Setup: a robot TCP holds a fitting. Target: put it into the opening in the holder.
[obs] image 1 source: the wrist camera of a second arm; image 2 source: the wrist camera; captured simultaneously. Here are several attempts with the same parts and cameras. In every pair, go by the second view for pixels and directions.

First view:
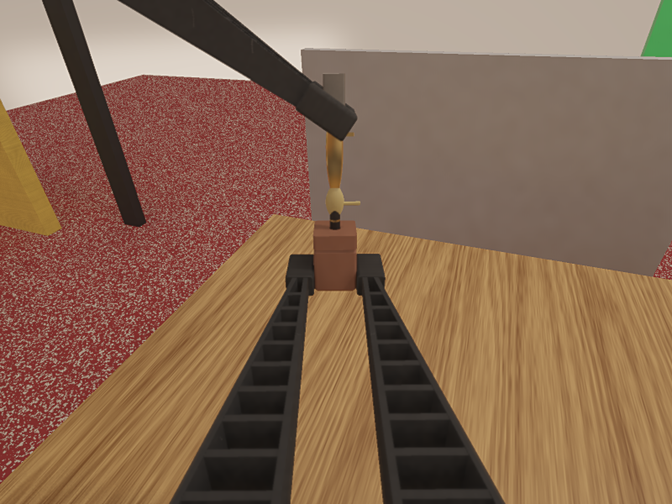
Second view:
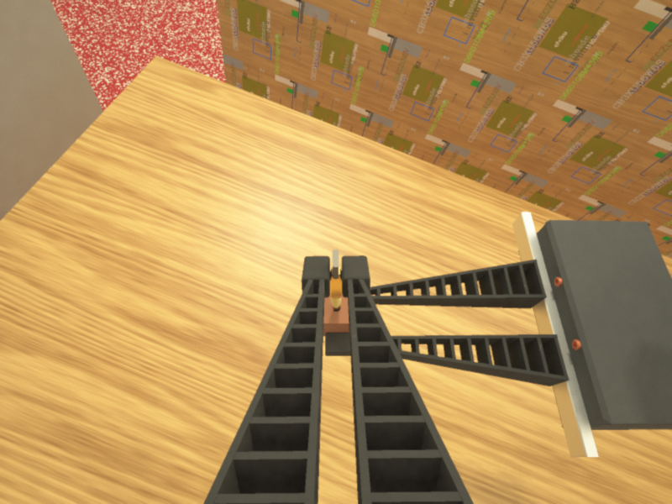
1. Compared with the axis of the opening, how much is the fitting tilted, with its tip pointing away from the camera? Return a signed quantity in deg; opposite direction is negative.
0
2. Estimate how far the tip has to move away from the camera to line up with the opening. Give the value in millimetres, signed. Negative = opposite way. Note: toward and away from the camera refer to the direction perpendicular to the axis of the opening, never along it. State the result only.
0.0

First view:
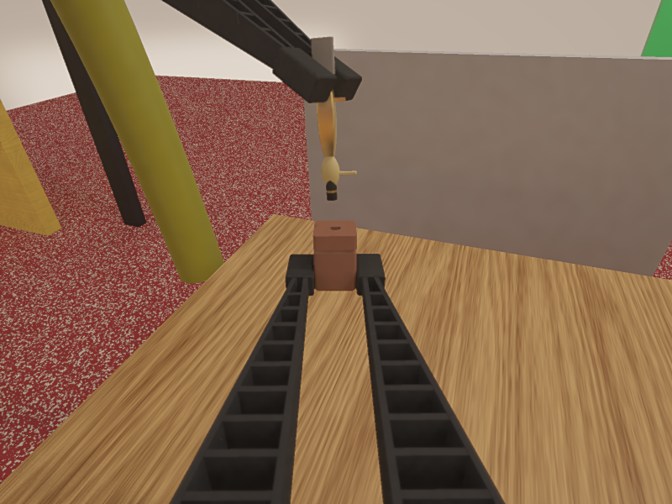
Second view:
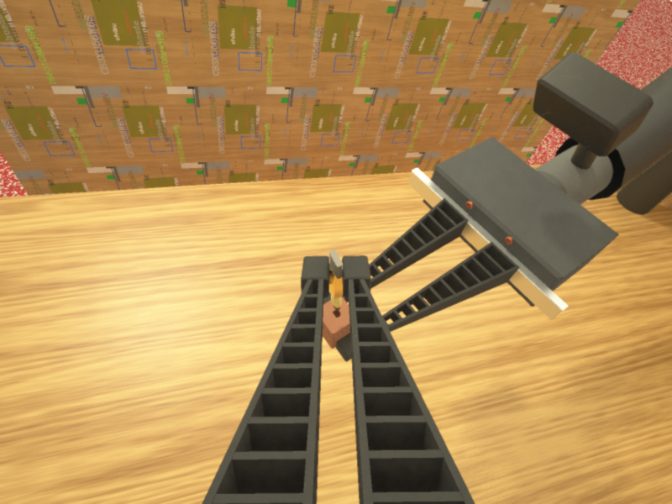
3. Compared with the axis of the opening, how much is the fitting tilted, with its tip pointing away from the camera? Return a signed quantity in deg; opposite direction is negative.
5
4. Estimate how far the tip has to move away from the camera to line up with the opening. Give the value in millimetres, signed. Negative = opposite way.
1.5
